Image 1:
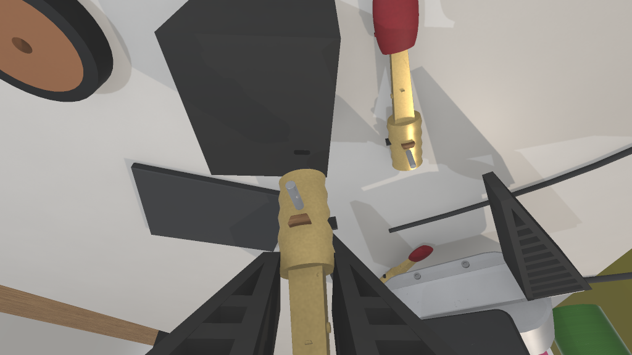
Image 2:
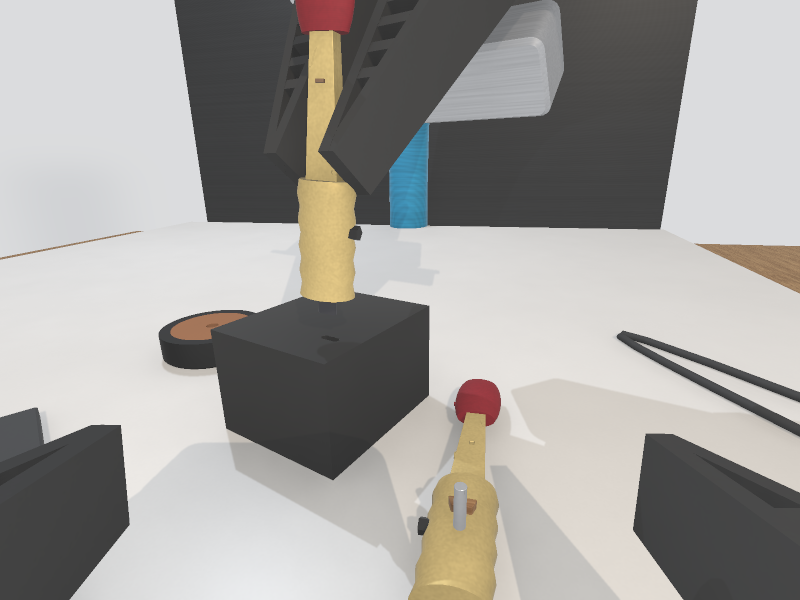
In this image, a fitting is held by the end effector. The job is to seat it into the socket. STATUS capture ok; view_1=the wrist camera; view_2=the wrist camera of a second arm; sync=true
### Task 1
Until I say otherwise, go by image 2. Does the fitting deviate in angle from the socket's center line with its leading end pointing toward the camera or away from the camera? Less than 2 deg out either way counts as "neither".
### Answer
Away

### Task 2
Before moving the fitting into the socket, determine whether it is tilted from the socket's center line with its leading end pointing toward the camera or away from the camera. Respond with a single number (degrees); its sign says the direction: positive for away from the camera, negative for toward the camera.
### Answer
3

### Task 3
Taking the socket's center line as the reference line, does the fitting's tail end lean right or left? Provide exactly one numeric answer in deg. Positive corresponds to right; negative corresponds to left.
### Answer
3

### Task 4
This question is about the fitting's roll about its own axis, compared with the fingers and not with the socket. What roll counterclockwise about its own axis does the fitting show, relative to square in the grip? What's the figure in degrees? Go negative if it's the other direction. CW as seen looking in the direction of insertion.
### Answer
13
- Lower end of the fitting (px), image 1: (301, 168)
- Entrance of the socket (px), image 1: (302, 152)
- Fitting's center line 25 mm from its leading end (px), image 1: (305, 234)
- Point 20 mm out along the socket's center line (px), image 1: (299, 197)
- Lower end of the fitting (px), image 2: (327, 313)
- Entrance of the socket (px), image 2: (330, 338)
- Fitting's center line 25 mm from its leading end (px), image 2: (326, 222)
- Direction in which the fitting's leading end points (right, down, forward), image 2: [-0.05, 0.94, 0.34]
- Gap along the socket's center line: 8 mm
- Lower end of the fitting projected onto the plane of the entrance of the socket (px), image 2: (329, 338)
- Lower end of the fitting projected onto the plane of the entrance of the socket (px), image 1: (302, 153)
